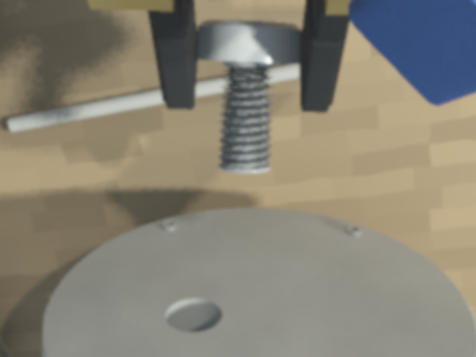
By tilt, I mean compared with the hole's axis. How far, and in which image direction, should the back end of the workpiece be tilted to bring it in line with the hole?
1.6° to the left
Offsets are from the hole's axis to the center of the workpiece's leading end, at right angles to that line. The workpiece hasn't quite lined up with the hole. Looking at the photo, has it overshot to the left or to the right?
It has overshot to the right.
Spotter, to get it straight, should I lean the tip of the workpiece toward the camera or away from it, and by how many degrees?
Away from the camera, 12.9°
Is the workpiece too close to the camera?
No.
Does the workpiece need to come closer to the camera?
Yes.
